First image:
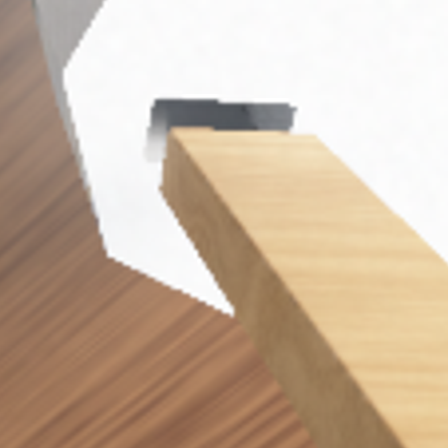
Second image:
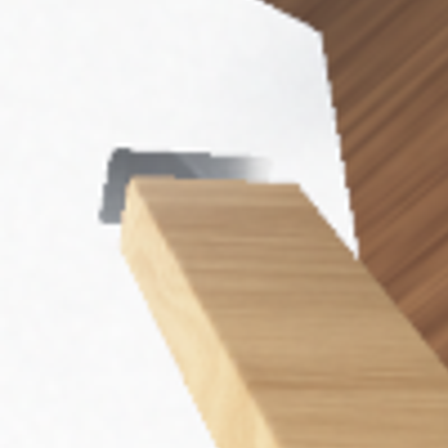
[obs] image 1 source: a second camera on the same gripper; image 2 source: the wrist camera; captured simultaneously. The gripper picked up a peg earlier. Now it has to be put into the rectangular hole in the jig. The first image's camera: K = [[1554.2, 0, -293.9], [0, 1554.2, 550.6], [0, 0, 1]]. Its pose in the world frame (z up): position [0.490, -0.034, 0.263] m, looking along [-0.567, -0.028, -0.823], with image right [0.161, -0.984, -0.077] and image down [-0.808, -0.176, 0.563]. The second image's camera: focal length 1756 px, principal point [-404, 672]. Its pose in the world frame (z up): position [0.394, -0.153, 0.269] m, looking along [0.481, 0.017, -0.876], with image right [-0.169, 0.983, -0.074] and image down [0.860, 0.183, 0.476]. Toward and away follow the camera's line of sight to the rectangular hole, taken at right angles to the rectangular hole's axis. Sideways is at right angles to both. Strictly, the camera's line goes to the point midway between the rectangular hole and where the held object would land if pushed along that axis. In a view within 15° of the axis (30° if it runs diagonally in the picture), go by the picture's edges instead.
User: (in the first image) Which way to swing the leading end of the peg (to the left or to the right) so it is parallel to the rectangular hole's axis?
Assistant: right
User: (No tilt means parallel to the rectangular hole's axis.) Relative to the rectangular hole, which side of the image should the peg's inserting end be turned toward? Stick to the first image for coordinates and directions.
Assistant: Right
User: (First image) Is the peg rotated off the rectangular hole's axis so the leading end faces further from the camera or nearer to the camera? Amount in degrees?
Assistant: further, 4°
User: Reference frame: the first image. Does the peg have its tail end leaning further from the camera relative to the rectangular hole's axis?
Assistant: no
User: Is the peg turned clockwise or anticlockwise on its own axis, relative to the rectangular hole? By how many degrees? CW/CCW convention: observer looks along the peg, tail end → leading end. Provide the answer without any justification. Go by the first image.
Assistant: anticlockwise, 2°
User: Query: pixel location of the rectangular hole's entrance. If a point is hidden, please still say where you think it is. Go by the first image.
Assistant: [218, 133]
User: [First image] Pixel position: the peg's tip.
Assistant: [236, 164]
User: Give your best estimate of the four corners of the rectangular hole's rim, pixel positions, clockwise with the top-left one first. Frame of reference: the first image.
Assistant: [153, 96], [298, 104], [282, 169], [140, 161]
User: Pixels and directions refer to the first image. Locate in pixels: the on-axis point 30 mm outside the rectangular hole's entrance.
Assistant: [270, 224]
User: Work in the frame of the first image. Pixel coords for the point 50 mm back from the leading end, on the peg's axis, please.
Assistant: [357, 312]
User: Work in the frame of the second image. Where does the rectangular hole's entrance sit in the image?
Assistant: [184, 190]
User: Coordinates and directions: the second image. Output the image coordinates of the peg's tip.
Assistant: [207, 216]
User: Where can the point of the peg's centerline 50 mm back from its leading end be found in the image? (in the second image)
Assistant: [333, 415]
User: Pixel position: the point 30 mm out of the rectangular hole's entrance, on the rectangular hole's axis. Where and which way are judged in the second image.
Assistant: [252, 263]
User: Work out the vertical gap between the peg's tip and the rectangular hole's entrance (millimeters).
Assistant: 11.4 mm
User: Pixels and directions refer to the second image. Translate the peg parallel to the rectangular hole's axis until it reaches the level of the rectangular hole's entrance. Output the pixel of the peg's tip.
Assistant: [184, 191]
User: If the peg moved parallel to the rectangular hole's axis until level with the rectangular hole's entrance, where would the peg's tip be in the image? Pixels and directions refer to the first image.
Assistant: [218, 132]
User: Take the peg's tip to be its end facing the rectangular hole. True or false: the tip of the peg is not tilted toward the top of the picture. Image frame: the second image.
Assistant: False
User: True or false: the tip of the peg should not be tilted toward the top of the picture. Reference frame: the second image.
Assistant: True
